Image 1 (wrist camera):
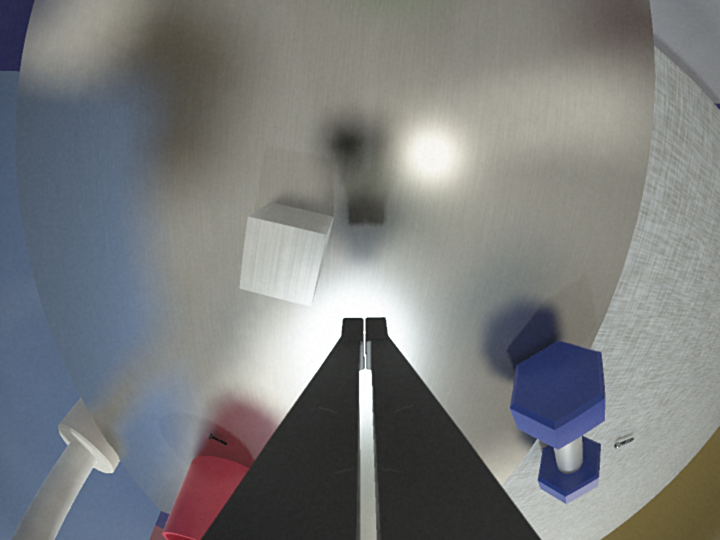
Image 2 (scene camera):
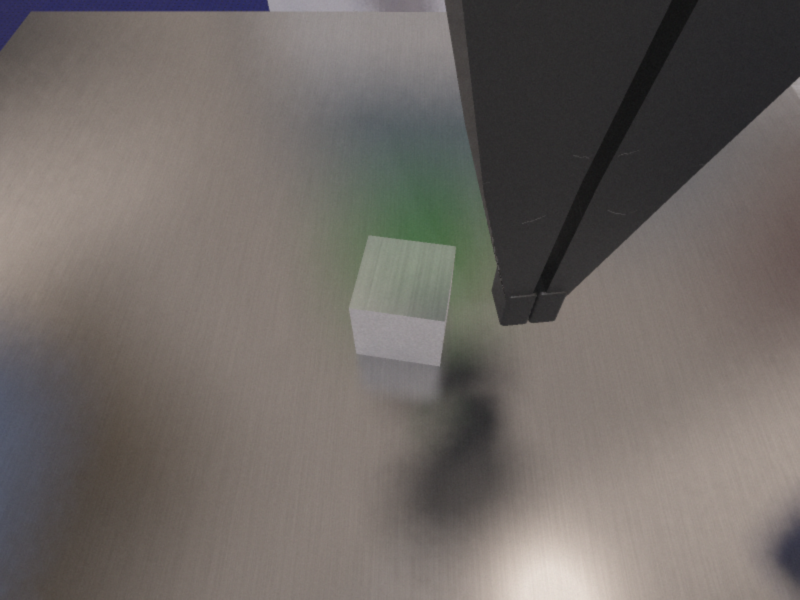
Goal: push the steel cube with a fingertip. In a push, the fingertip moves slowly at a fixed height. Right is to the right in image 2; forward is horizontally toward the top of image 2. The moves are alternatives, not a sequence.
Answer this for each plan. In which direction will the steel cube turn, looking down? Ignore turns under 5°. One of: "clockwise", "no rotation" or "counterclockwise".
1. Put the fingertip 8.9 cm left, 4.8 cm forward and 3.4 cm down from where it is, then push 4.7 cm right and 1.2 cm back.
clockwise
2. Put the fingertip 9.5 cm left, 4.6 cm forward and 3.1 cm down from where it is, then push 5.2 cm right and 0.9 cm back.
clockwise
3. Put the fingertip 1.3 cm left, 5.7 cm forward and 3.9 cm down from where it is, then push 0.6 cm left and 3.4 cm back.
clockwise
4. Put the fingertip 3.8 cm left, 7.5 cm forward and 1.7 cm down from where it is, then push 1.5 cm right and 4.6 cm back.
clockwise
